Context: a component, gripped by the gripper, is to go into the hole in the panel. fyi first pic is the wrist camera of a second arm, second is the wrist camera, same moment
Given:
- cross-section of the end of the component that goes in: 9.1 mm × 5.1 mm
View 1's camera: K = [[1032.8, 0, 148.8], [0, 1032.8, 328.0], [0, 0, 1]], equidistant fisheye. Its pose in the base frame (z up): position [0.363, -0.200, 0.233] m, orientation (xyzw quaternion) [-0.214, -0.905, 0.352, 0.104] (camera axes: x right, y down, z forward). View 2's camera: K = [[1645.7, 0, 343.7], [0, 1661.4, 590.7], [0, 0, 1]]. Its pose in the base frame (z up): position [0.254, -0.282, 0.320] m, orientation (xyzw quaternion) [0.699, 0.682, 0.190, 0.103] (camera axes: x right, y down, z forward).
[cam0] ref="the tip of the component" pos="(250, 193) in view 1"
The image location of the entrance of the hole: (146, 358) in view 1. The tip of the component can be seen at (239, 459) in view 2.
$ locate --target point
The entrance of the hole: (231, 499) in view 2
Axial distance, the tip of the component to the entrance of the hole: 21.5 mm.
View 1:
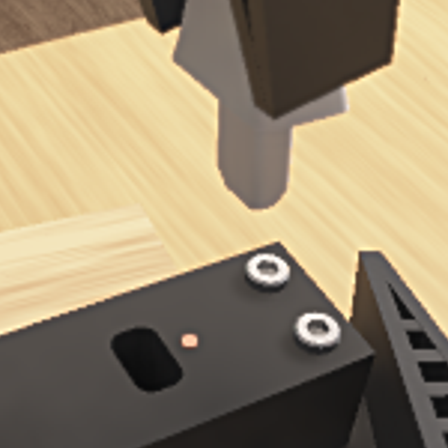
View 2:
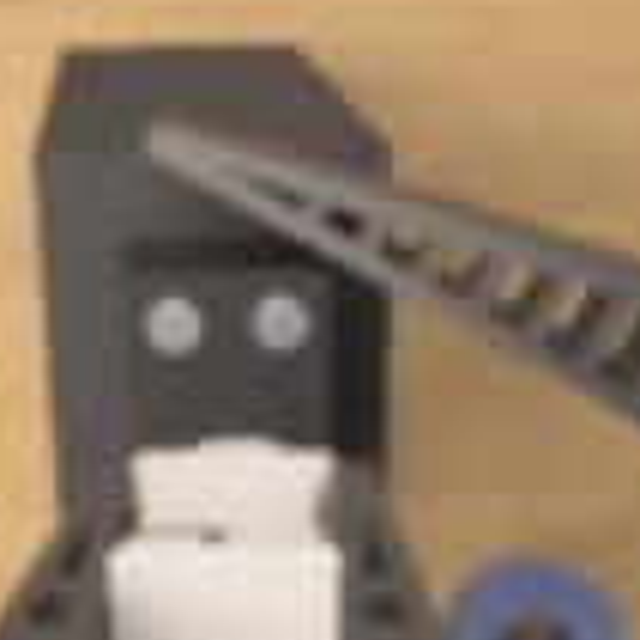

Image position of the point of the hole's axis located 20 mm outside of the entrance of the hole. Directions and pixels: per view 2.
(243, 566)

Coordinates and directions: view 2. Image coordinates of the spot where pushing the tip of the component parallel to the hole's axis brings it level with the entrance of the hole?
(226, 396)

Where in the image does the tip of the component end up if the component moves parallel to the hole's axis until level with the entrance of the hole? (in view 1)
(232, 325)

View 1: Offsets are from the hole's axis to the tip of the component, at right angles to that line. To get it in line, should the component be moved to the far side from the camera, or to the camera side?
To the camera side, 7 mm.

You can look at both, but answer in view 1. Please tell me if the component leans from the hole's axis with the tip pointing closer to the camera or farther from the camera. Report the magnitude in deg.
Closer, 5 degrees

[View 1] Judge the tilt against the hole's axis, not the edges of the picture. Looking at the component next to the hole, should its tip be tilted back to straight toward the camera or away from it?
Its tip should be tilted back away from the camera.

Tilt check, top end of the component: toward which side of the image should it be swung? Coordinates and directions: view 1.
Right

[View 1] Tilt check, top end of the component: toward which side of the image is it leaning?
Left

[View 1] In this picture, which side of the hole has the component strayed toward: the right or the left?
It has strayed toward the right.

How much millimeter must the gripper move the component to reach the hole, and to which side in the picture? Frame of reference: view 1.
10 mm to the left
